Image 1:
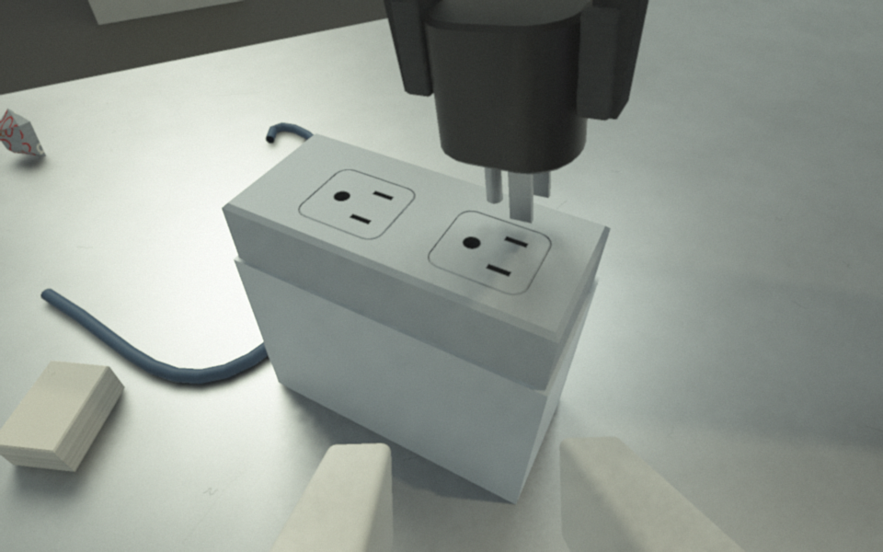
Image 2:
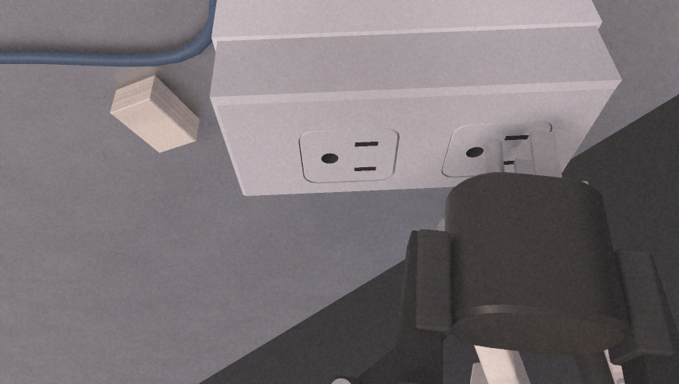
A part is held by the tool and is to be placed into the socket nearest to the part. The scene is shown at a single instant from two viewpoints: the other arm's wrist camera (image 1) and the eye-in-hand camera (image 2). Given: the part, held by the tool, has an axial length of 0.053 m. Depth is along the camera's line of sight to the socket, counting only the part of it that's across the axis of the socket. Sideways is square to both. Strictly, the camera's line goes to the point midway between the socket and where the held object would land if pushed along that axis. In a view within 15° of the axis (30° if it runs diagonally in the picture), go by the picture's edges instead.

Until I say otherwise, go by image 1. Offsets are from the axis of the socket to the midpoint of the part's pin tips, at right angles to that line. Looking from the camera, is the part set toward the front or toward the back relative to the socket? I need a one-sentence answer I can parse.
It is set toward the back.
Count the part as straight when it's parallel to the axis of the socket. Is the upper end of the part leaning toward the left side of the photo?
Yes
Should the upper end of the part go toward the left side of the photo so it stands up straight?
No
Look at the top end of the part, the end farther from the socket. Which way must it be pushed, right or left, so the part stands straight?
Right
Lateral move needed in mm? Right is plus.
-4.8 mm
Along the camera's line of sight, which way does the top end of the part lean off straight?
Away from the camera
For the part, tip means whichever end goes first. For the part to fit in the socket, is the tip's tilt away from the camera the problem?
No
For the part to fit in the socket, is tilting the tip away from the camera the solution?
Yes
